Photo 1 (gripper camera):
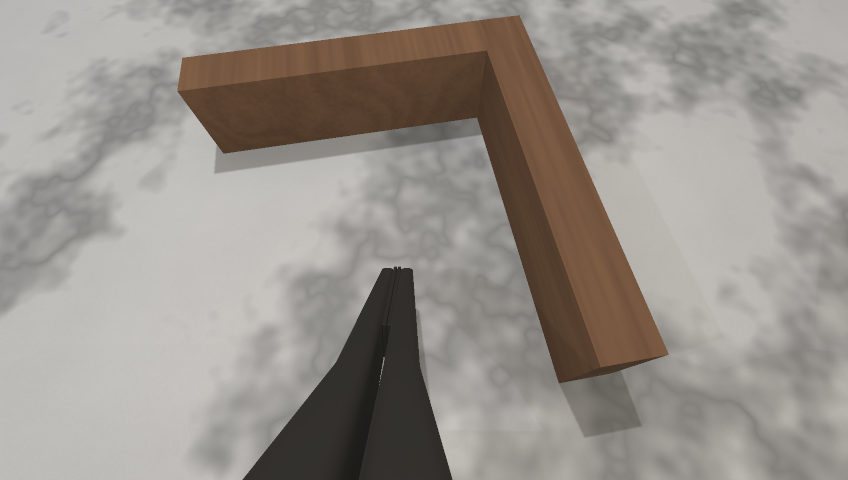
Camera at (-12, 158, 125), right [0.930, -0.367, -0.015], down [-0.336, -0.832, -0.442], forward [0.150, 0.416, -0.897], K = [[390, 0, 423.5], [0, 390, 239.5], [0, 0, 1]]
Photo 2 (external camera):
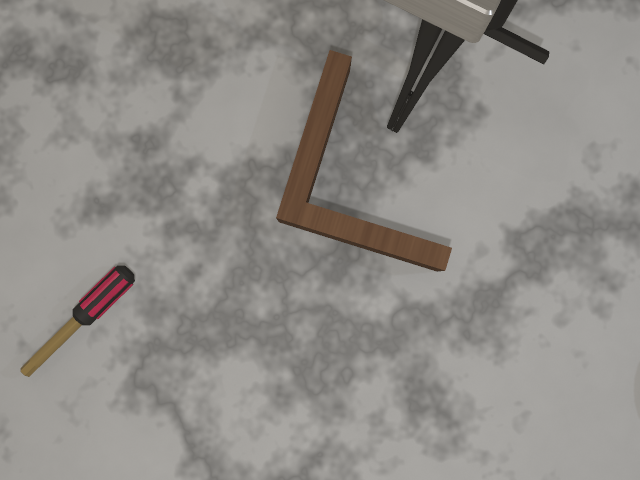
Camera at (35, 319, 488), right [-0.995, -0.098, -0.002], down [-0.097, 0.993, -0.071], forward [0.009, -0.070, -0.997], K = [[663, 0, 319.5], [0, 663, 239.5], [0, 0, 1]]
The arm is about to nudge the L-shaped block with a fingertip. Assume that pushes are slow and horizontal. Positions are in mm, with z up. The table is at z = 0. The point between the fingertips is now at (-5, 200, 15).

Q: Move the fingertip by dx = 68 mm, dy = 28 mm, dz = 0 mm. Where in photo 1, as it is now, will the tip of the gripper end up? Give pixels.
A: (549, 144)

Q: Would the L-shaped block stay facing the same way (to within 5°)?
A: No
